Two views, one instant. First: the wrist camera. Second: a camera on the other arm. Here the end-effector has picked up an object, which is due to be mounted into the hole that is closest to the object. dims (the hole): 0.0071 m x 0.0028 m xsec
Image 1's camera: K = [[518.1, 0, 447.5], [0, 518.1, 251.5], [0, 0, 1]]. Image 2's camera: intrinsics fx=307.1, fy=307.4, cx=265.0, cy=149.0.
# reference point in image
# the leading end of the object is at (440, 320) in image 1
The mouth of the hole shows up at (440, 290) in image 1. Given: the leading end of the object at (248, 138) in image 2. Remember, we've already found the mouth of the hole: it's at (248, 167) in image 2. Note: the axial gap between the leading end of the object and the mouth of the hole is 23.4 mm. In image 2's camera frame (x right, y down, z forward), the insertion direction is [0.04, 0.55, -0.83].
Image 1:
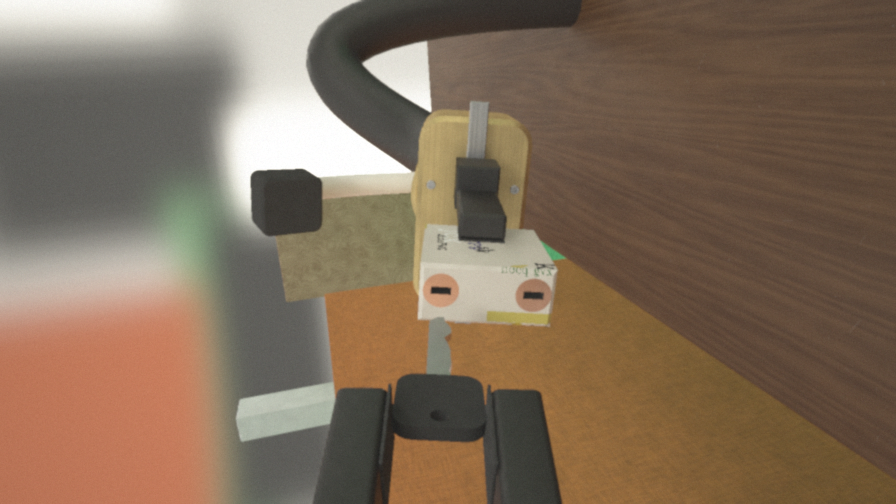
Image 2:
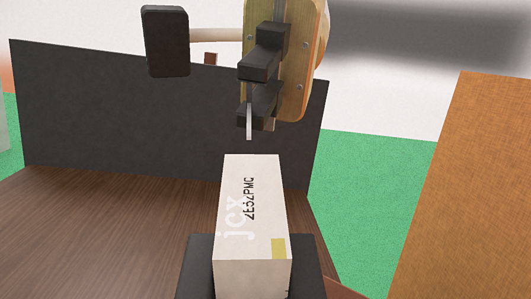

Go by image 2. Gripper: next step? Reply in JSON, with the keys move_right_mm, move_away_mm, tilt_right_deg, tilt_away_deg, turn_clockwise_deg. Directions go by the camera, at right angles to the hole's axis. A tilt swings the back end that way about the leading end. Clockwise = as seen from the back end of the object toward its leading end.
{"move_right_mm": -0.1, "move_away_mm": 0.0, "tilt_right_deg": 0, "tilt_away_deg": 0, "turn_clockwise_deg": 0}
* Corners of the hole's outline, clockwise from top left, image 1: (430, 286), (451, 287), (450, 294), (430, 293)
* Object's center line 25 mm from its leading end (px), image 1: (439, 363)
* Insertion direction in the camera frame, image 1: [-0.01, -0.31, 0.95]
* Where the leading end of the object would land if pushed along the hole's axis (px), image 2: (248, 167)
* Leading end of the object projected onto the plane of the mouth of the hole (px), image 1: (440, 290)
